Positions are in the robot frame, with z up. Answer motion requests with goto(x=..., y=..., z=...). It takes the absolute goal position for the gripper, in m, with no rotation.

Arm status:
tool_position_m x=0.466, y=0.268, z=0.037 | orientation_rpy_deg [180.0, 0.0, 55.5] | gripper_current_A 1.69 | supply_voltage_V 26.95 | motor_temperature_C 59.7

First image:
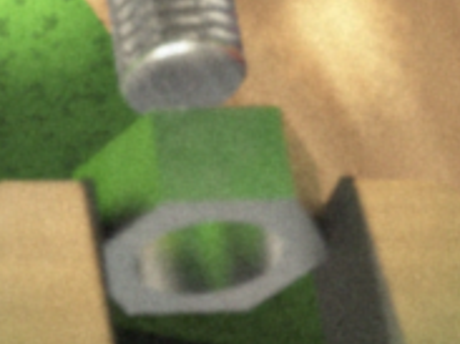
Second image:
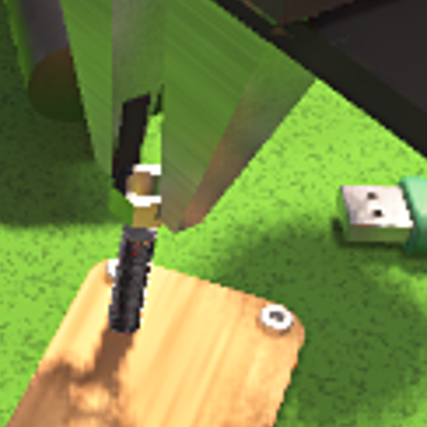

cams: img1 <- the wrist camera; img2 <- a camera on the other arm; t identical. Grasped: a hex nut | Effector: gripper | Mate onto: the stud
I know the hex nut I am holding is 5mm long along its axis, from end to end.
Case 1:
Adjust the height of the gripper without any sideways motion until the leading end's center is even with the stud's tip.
goto(x=0.466, y=0.268, z=0.033)
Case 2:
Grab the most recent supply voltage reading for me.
26.95 V
